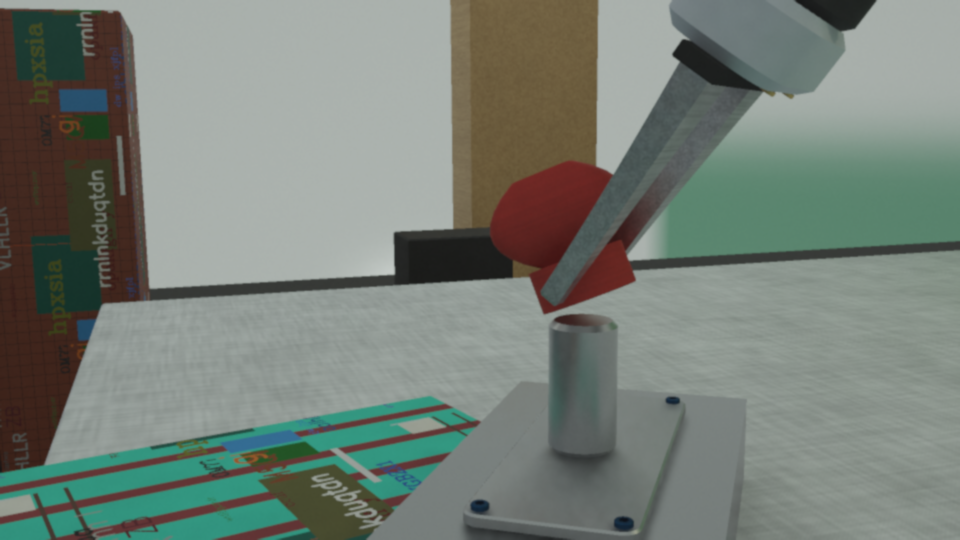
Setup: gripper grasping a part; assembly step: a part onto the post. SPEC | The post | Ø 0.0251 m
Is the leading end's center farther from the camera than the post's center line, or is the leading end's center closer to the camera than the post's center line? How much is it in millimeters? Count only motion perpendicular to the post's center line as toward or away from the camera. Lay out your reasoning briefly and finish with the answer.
Leading end at (589, 297), post at (583, 319)
Gap along the axis ≈ 7.0 mm
Pushed straight on, it lands at (589, 316)
Its miss has a component of 3.4 px farther from the camera
Scale that way ≈ 0.59 px/mm
Offset = 3.4 / 0.59 = 5.8 mm
Answer: 5.8 mm farther

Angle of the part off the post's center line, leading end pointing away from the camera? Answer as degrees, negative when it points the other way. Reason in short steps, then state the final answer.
If it were straight, the part would be seen about 79° from end-on
It's seen about 88° from end-on
Its rear end leans 88 - 79 = 9° farther from the camera, so its leading end points closer to the camera
Answer: -9

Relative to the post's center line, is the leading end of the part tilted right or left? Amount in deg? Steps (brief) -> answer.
Leading end at (589, 297)
30 mm back along its center line: (561, 220)
If it were straight, that would be at (590, 216)
The difference has a component of 29.7 px left
At about 2.77 px/mm, that's 29.7 / 2.77 = 10.7 mm
Its rear end leans asin(10.7 / 30) = 21° that way, so its leading end points right
Answer: 21 degrees right
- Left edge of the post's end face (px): (554, 319)
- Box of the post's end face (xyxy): [554, 313, 612, 326]
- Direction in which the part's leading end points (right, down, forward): [0.35, 0.94, -0.04]
